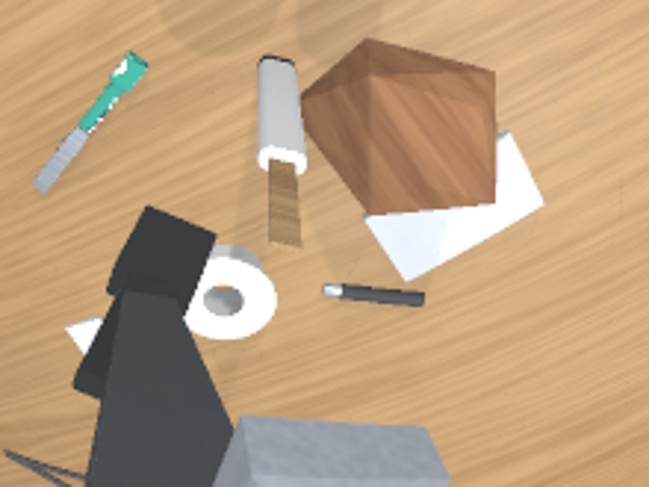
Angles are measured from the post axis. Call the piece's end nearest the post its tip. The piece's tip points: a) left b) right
b
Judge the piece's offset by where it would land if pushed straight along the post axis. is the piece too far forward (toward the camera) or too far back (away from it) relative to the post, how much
too far forward, 3.8 mm
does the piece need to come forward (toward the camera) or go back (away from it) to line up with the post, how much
back, 3.8 mm
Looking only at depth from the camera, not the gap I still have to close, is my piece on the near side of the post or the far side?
It's on the near side.
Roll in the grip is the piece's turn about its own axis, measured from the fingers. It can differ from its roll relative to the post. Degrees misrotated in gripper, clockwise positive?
+8°
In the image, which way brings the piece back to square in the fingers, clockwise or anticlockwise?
anticlockwise
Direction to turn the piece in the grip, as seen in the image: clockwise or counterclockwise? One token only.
counterclockwise
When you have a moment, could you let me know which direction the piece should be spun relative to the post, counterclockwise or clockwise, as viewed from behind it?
Counterclockwise
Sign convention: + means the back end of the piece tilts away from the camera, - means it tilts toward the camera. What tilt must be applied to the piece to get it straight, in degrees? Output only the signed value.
-7
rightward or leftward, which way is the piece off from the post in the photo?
leftward
